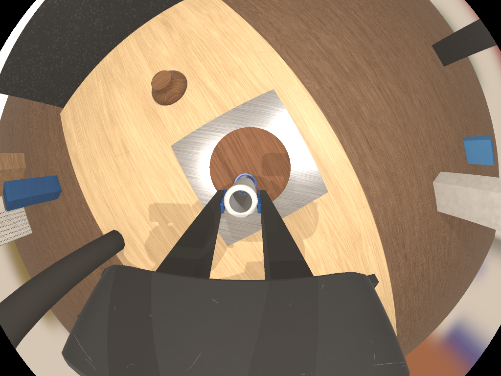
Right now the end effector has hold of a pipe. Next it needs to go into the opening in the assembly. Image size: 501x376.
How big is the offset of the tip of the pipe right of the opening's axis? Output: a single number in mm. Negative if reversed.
0
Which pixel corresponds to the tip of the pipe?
x=244, y=187
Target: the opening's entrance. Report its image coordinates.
x=245, y=184
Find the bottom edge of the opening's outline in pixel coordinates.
x=245, y=193
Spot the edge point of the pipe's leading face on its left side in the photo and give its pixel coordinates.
x=234, y=187
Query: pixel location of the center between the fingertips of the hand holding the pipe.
x=242, y=193
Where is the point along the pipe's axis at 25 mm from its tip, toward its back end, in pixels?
x=243, y=190
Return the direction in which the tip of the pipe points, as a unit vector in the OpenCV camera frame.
[0.00, -0.12, 0.99]
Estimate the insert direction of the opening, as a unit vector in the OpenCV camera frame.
[0.00, -0.12, 0.99]
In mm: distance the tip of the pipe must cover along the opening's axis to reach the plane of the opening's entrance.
Hard to tell when looking along the axis: roughly 28 to 55 mm. A look from the side would settle it.
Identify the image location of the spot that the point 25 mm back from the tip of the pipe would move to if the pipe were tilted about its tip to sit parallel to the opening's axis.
x=243, y=190
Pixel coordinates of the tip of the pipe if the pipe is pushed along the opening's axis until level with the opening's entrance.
x=245, y=184
